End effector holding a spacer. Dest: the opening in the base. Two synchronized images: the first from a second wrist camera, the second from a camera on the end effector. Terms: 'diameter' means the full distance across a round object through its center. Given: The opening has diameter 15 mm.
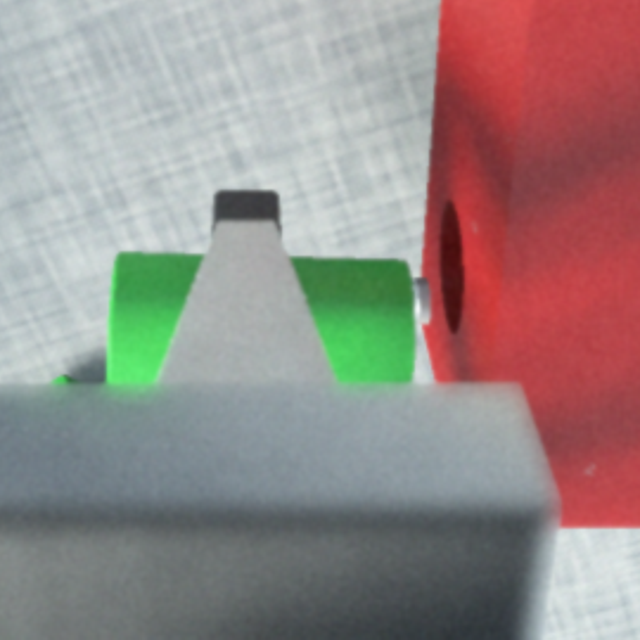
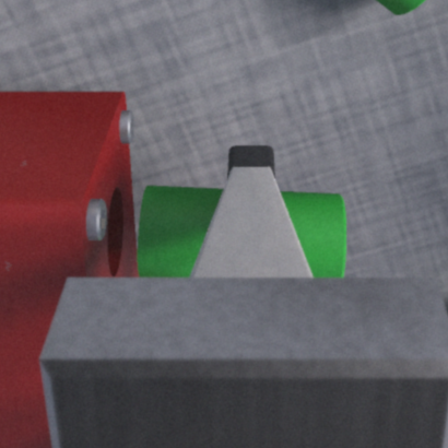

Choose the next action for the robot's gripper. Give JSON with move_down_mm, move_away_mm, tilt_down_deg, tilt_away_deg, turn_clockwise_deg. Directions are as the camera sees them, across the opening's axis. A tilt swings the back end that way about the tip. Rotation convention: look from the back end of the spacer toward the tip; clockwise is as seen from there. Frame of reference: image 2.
{"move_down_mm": 0.0, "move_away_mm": 7.1, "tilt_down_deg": -2, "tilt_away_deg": -1, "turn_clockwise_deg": 0}
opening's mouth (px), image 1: (451, 266)
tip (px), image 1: (403, 327)
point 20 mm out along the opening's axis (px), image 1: (273, 266)
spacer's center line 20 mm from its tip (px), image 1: (220, 322)
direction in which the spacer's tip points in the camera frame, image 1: [1.00, 0.03, 0.03]
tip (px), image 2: (144, 231)
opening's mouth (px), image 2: (115, 231)
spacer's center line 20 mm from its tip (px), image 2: (268, 236)
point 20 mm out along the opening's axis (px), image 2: (233, 231)
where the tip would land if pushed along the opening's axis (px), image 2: (108, 231)
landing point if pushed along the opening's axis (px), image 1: (457, 327)
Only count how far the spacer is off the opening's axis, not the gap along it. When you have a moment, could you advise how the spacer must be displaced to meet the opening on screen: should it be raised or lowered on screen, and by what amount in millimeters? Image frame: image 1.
Raised, 7 mm
